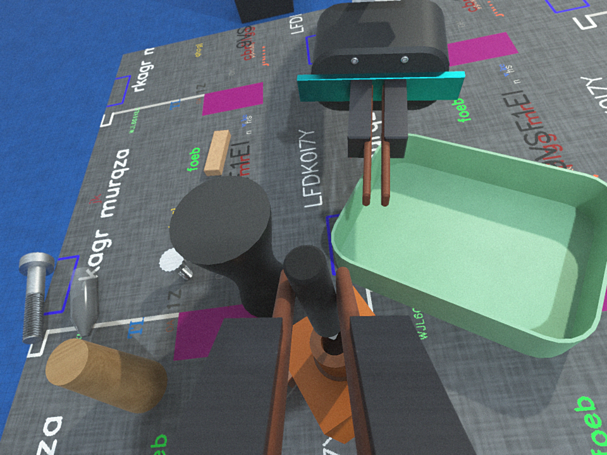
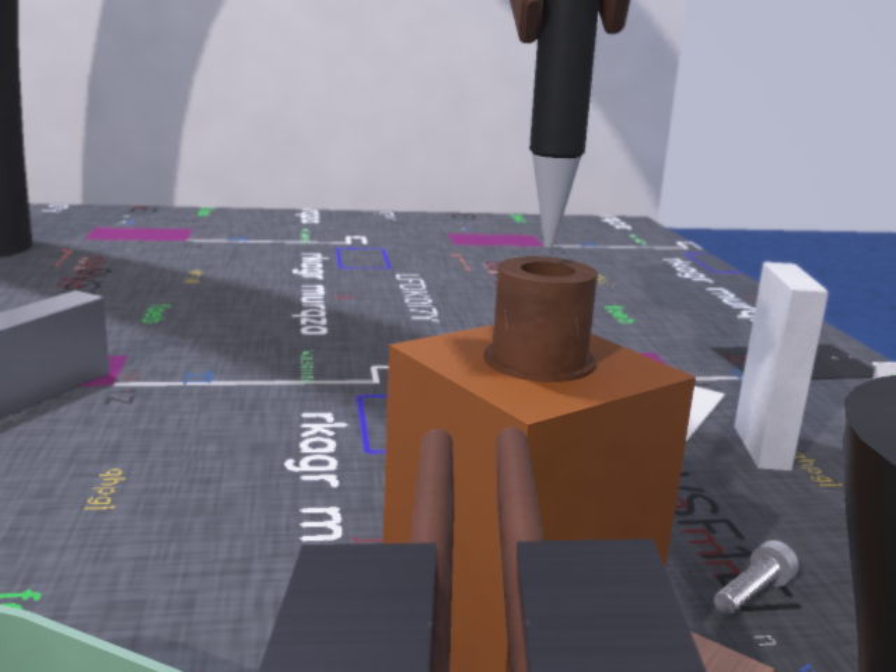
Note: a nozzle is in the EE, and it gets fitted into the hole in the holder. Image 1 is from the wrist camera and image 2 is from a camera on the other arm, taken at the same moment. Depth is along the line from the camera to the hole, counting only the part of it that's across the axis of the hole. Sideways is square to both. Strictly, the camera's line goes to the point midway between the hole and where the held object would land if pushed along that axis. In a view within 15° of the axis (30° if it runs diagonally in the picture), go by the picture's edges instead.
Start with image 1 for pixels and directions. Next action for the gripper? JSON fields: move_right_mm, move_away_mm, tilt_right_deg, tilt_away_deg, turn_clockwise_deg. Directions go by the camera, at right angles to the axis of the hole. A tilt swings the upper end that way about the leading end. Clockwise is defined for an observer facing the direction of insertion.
{"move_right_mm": -0.4, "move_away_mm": -0.2, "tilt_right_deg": 0, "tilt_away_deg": 0, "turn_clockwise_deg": 0}
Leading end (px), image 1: [333, 337]
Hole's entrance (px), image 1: [334, 341]
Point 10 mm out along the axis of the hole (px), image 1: [332, 335]
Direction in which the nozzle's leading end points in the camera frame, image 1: [0.18, 0.52, 0.84]
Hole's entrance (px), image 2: [547, 269]
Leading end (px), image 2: [549, 245]
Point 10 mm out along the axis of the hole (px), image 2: [551, 230]
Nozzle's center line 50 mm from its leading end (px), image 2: [566, 33]
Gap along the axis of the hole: 6 mm
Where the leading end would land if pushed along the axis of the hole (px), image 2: [546, 269]
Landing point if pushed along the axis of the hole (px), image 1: [335, 340]
